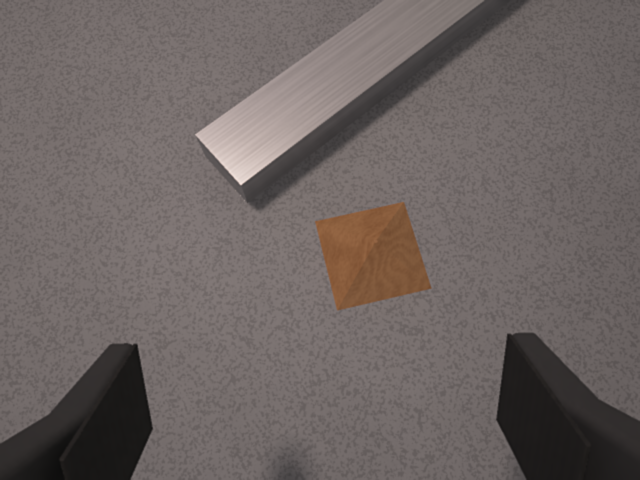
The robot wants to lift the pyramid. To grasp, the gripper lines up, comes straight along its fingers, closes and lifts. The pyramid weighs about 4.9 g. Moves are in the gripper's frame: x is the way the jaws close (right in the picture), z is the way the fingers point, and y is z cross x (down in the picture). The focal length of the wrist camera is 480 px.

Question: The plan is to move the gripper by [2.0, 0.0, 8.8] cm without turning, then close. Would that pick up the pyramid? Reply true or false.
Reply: false
